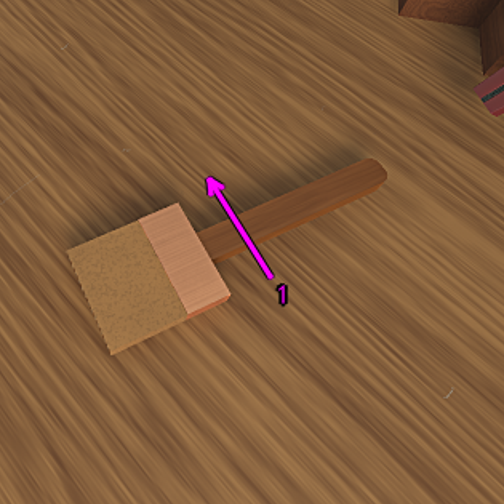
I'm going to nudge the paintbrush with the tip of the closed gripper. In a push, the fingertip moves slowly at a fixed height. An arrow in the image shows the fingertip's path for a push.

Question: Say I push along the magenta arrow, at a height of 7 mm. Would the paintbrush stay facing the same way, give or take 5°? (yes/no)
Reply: no
